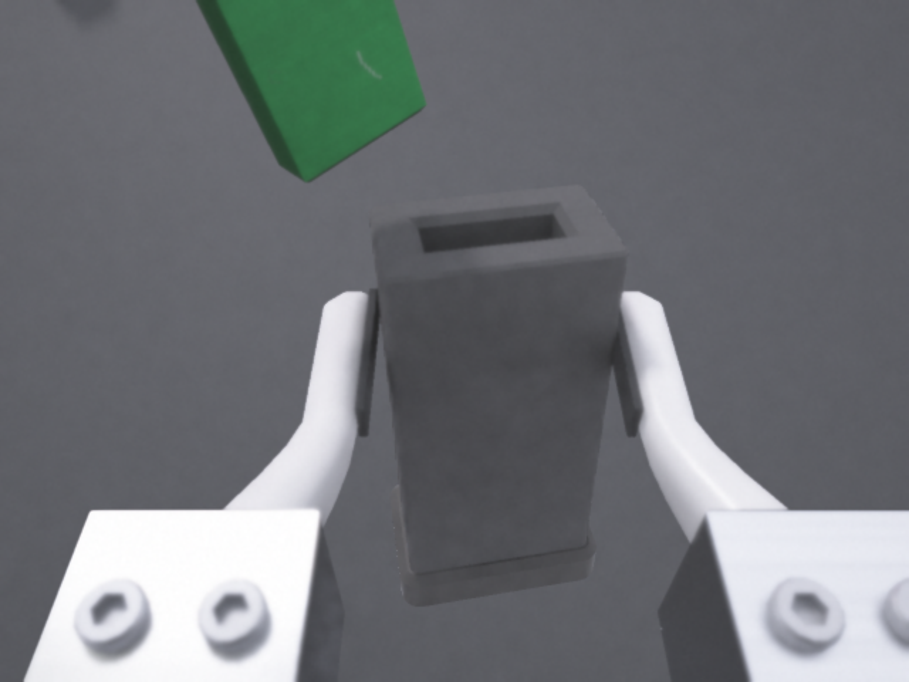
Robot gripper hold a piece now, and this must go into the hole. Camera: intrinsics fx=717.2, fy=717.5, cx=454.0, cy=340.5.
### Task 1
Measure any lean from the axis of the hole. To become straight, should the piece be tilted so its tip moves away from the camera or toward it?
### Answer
It should be tilted so its tip moves toward the camera.
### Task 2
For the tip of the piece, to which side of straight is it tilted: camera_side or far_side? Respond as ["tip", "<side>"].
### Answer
["tip", "far_side"]
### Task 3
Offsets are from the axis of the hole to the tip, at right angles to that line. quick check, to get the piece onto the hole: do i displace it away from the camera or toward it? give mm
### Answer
toward the camera, 3.1 mm
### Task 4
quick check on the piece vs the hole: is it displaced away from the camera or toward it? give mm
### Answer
away from the camera, 3.1 mm
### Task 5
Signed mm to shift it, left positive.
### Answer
-13.3 mm
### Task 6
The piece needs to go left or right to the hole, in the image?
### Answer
Right
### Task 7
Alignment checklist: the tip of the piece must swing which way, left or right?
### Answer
left
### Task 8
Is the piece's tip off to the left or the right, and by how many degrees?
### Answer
The right, 14.0°
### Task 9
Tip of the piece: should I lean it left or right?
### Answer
Left.
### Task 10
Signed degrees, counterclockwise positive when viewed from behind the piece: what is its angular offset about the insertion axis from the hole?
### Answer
+27.7
